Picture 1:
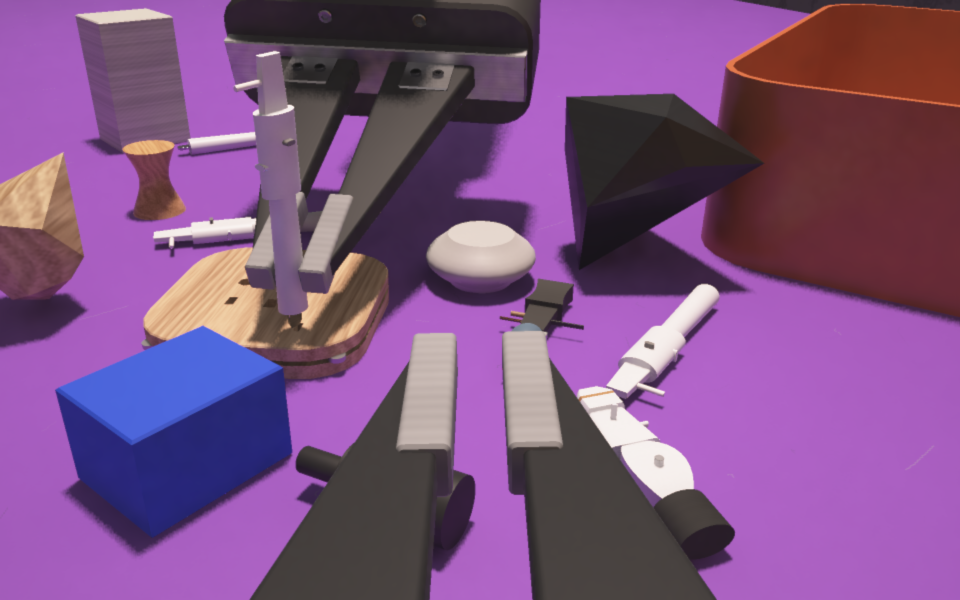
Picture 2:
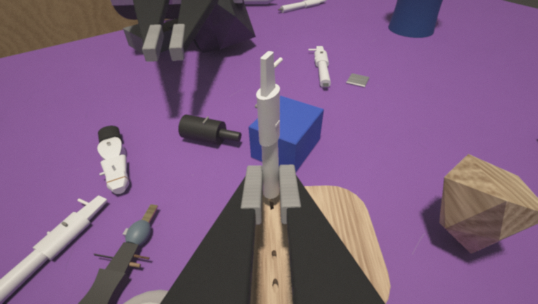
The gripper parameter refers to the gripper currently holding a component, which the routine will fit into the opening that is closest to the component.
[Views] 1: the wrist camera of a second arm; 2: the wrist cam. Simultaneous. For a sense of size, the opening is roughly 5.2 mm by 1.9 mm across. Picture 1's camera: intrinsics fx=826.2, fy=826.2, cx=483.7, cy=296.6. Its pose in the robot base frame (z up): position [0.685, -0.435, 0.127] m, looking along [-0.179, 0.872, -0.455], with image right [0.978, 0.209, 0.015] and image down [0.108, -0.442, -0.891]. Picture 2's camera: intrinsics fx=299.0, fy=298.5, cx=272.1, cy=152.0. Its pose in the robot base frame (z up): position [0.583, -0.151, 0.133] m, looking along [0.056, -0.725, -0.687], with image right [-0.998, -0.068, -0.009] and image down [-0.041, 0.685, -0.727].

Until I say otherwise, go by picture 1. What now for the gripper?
Roll the component 27.9 deg counterclockwise, as seen from its top. Shift the component 0.8 mm right and 2.4 mm to the far side. Then guide it straight in.

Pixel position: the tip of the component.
(295, 325)

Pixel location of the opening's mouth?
(298, 327)

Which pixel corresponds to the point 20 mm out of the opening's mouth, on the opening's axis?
(291, 264)

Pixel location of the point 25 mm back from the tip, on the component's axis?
(287, 245)

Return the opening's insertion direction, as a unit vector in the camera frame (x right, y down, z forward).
[-0.02, 0.89, 0.45]

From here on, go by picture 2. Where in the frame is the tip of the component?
(271, 199)

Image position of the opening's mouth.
(271, 205)

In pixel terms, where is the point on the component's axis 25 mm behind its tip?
(270, 163)

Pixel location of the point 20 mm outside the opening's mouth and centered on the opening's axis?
(271, 179)

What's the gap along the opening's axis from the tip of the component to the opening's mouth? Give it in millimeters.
1.9 mm

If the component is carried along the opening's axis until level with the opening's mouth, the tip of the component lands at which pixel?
(271, 201)

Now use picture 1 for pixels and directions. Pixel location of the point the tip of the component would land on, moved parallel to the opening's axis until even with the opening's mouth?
(295, 331)
